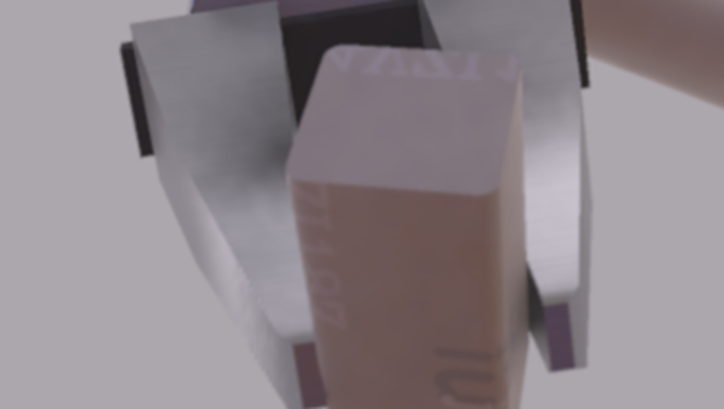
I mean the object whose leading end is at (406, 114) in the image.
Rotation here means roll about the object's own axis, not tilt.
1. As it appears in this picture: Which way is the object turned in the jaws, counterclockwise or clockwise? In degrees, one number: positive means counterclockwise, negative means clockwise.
-19
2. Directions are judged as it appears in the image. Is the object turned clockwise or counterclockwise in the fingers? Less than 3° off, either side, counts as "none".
Clockwise
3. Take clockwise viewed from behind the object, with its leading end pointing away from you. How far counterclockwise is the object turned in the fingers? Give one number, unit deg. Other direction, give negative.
19
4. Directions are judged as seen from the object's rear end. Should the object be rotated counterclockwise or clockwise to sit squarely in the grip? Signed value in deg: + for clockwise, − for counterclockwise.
19
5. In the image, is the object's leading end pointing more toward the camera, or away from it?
Toward
